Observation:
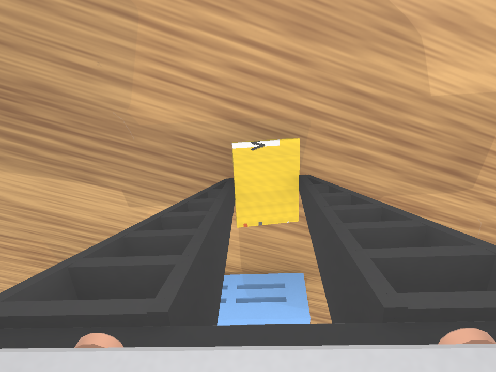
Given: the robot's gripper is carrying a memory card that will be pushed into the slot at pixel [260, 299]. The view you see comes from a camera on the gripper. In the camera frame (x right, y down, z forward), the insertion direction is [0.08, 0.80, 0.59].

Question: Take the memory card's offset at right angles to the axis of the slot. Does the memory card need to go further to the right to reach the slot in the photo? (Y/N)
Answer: N
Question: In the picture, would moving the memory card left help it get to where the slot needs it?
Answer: Yes
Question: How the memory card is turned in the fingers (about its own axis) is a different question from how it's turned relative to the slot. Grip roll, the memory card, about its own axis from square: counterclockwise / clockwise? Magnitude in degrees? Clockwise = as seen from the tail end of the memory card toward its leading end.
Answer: Counterclockwise, 11.7 degrees
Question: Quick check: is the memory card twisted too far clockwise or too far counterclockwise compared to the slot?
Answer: counterclockwise
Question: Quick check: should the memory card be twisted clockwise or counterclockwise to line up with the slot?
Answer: clockwise
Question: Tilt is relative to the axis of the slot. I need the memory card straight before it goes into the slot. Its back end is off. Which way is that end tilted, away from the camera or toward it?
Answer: Away from the camera.
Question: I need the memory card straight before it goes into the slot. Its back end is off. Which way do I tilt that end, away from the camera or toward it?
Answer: Toward the camera.
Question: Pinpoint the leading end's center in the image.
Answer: [267, 223]
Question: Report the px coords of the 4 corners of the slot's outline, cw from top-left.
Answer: [236, 297], [286, 296], [286, 301], [235, 302]
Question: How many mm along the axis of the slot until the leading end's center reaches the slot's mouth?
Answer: 51.0 mm
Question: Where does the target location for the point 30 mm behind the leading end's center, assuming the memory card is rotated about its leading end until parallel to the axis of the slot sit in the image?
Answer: [264, 156]
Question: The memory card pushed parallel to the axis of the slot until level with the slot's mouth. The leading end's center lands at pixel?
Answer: [271, 298]
